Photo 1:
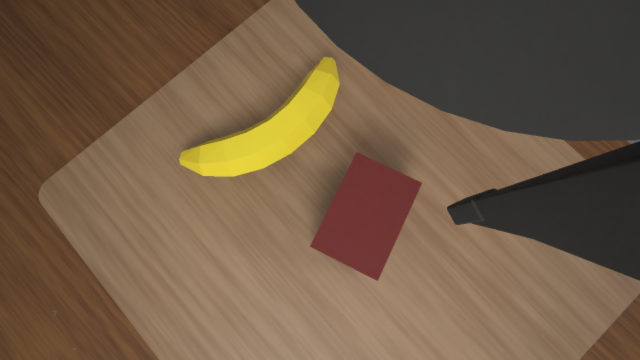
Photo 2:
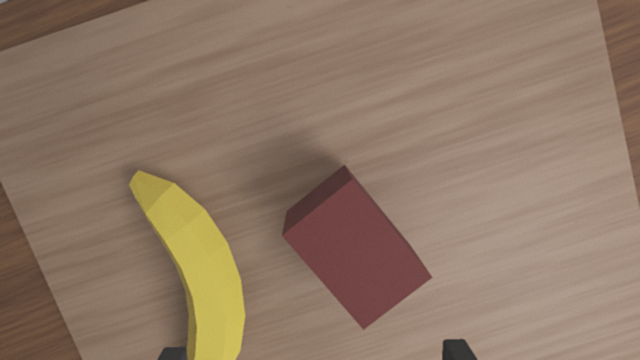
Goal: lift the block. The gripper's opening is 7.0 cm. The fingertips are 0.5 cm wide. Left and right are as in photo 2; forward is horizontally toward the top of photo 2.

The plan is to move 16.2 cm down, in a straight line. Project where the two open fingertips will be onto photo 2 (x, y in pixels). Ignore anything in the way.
(255, 213) and (368, 210)

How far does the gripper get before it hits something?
About 11.0 cm
